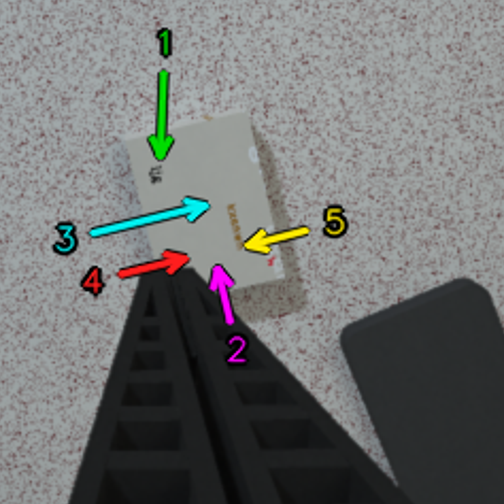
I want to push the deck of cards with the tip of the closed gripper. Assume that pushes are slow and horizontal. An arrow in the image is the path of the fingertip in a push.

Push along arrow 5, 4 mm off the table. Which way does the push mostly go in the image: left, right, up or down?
left

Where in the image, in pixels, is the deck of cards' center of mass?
(203, 205)

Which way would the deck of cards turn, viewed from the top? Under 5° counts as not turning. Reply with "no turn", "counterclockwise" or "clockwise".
clockwise
